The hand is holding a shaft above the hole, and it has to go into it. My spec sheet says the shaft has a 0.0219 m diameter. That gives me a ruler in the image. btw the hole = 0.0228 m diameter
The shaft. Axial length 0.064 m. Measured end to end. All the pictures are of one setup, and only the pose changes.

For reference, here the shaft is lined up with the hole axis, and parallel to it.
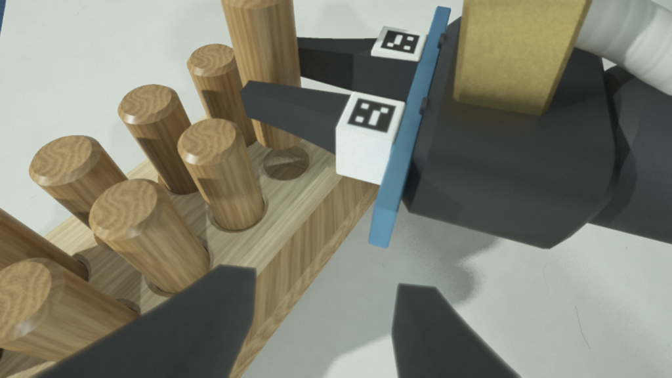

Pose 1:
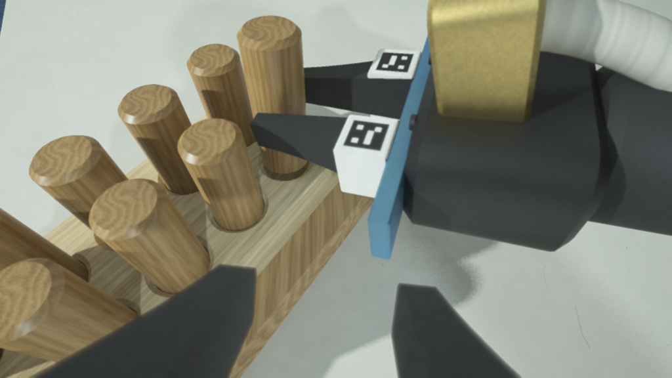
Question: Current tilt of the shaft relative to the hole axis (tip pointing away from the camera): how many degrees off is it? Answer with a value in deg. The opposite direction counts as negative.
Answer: -3
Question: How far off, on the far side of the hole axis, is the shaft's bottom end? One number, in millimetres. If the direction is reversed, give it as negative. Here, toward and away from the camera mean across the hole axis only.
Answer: -2
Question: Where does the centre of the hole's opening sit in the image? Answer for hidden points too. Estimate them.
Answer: (285, 159)
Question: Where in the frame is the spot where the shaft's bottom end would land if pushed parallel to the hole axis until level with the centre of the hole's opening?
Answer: (286, 162)

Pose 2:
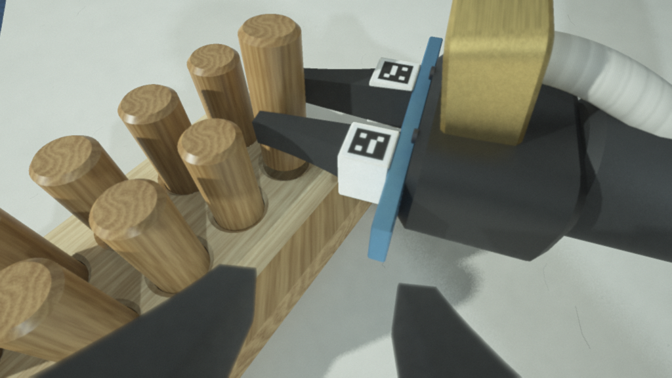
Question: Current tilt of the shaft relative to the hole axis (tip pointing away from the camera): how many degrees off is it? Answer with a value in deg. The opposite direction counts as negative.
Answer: -4
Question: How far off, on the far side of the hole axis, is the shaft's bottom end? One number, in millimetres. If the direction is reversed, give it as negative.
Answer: 0
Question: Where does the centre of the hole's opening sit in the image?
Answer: (285, 159)
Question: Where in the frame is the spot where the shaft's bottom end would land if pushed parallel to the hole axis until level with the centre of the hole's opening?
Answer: (286, 159)

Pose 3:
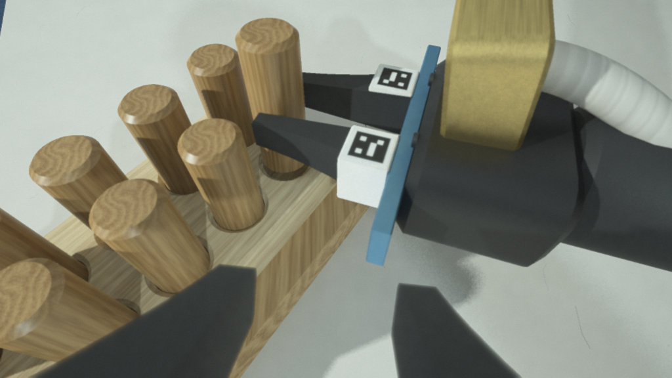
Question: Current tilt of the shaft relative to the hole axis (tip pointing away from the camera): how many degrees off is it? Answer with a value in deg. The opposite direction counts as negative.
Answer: -2
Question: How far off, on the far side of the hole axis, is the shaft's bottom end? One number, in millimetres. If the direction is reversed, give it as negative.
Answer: 0
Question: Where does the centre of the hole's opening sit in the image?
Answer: (285, 159)
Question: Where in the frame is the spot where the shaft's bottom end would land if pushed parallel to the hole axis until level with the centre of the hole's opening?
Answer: (286, 159)

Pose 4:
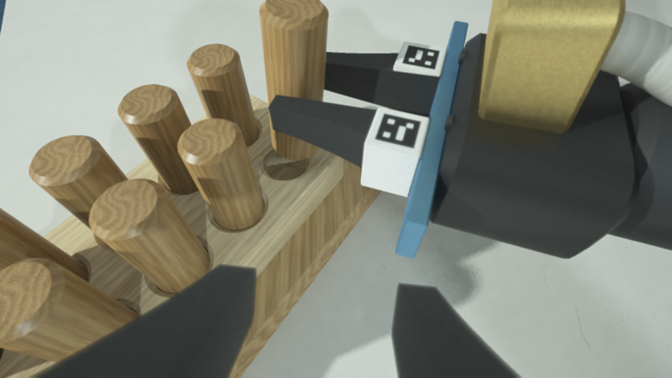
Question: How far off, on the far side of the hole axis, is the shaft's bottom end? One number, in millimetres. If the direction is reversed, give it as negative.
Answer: -2
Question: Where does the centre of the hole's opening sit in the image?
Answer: (285, 159)
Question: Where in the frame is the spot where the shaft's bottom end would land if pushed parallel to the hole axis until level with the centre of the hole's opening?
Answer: (298, 159)
